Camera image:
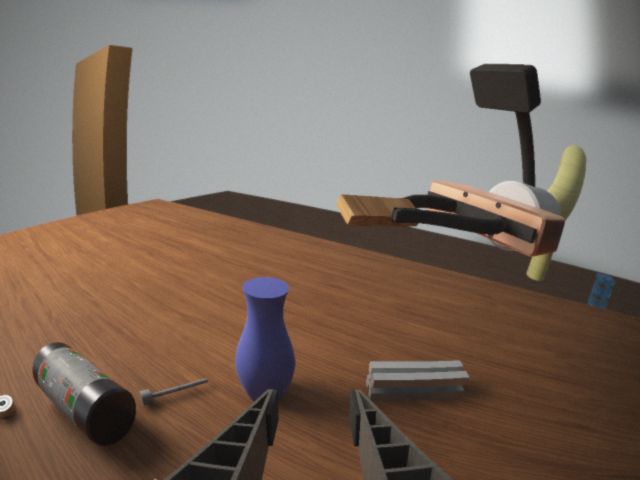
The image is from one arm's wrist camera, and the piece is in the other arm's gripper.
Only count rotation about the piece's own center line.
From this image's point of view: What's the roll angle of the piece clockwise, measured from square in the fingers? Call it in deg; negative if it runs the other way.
26
